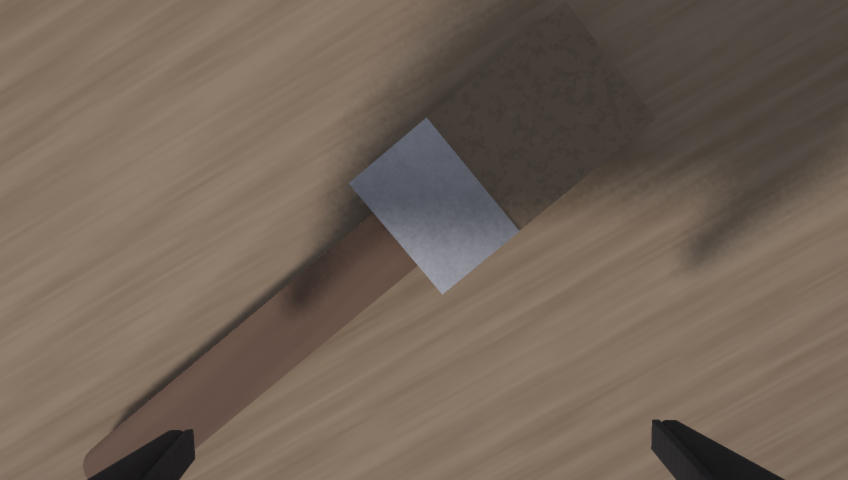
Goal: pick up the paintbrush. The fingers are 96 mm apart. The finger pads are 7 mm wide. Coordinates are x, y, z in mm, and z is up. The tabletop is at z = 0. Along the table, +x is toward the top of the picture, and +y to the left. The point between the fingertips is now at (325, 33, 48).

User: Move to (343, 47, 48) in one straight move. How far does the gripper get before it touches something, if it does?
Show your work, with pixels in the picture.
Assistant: Path of the gripper's tip: (423, 438) to (356, 357)
Height above the table: 48 mm to 48 mm
Nothing is in the way.
Answer: All the way

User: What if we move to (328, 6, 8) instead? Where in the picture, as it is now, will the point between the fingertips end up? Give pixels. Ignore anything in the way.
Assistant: (522, 362)

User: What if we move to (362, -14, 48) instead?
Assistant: (656, 261)

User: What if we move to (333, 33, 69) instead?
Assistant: (424, 447)

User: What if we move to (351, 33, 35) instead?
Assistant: (423, 303)
